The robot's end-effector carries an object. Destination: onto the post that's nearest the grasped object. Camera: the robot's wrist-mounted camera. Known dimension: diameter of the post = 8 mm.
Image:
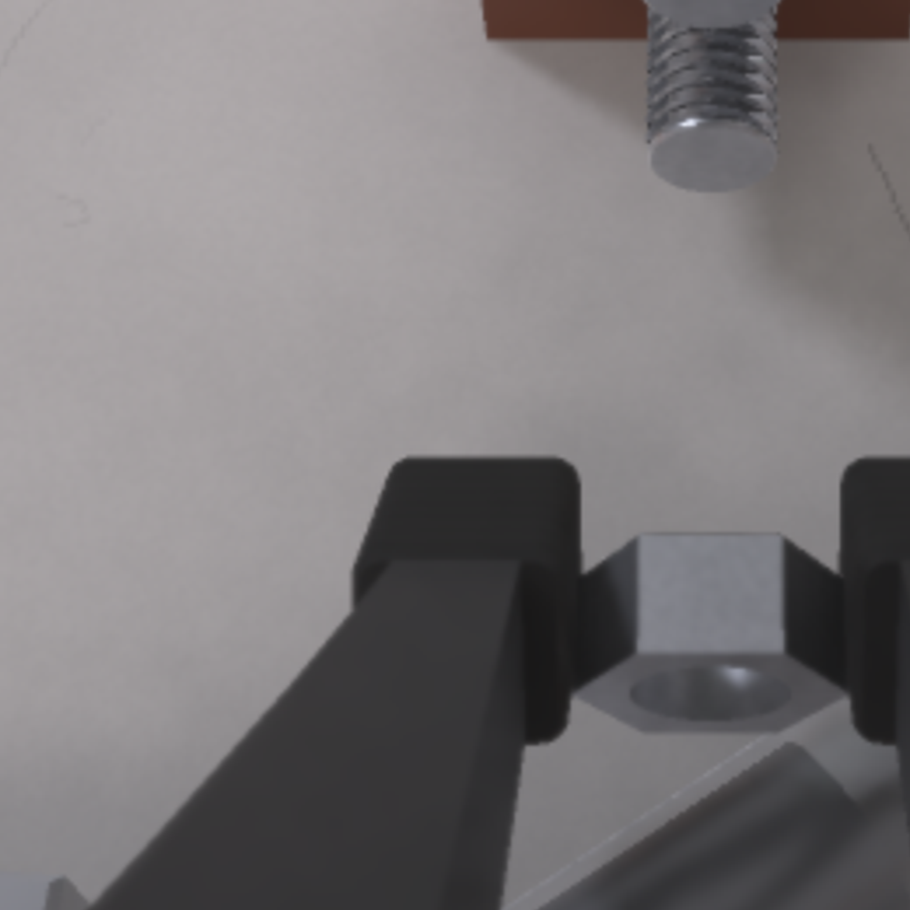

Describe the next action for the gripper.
It's lined up and straight, so slide it straight on.

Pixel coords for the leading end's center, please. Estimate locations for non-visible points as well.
(710, 576)

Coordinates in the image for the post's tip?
(712, 160)

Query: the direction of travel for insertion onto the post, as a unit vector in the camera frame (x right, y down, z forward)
[0.00, -0.90, 0.43]

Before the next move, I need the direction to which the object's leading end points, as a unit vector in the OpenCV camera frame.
[0.00, -0.90, 0.43]

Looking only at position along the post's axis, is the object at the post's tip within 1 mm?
no

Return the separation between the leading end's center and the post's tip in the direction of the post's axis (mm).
26.4 mm

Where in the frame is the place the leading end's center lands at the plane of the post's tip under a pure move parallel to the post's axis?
(710, 160)

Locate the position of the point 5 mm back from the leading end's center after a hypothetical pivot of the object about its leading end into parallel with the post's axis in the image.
(710, 662)
